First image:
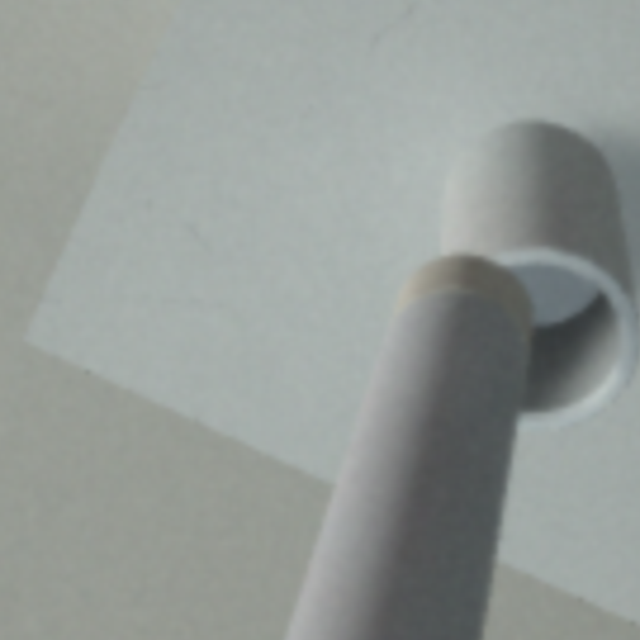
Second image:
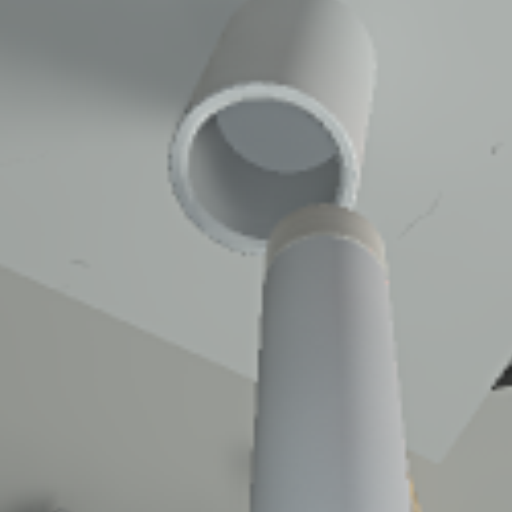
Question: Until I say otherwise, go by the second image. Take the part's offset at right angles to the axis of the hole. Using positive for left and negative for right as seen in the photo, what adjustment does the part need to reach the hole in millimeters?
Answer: +11 mm
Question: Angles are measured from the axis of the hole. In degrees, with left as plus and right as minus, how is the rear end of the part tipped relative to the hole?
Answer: -5°
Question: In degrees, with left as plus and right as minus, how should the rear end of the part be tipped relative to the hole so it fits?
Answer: +5°
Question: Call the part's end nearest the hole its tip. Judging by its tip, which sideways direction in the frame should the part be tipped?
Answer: Right
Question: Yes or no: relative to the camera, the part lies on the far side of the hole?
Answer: Yes
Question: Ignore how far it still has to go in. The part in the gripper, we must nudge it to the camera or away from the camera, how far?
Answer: To the camera, 6 mm.
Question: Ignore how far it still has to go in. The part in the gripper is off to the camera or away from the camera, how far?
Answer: Away from the camera, 6 mm.
